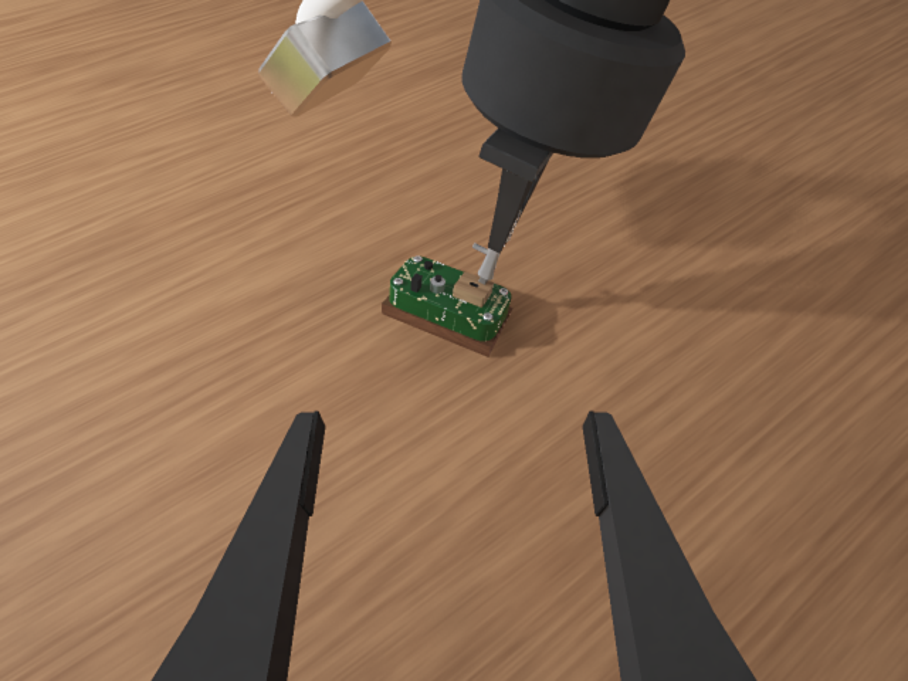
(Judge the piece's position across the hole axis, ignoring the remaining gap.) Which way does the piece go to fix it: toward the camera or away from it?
Toward the camera, 2.5 mm.
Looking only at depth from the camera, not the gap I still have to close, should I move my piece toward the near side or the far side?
Toward the near side.
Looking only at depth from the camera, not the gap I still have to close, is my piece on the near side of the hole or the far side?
It's on the far side.
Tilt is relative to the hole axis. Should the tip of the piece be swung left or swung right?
It should be swung right.
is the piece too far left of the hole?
no
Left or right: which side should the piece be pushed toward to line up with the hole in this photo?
left
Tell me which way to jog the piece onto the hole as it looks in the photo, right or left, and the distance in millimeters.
Left, 4.2 millimeters
